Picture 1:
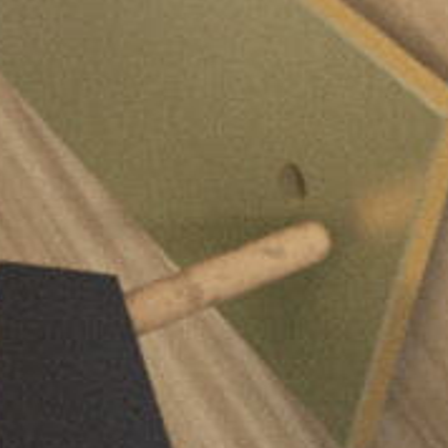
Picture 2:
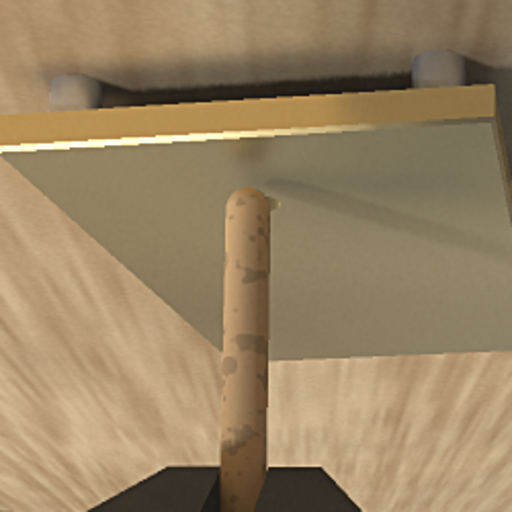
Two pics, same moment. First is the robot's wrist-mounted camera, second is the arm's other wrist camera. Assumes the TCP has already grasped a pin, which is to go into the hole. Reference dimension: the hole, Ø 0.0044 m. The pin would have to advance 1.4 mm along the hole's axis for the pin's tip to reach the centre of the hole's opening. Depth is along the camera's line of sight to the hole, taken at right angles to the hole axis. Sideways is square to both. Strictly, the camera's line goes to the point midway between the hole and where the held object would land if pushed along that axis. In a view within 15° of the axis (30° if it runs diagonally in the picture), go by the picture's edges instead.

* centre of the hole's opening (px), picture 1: [291, 182]
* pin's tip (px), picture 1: [324, 236]
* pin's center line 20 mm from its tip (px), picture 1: [163, 301]
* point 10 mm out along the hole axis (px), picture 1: [215, 211]
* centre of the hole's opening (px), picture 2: [258, 203]
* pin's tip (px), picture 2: [248, 189]
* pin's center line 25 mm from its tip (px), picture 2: [243, 447]
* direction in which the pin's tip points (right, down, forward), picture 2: [-0.02, -0.98, 0.22]
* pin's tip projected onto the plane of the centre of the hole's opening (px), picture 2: [249, 175]
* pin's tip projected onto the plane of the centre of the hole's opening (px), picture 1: [335, 232]

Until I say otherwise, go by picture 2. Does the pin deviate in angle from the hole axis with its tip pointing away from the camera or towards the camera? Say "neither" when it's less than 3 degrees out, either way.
neither

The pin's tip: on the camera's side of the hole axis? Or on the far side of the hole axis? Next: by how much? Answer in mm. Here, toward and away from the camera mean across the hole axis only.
camera's side, 7.1 mm

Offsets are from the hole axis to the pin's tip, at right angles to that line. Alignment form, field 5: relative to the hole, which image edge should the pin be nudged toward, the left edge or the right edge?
Right edge
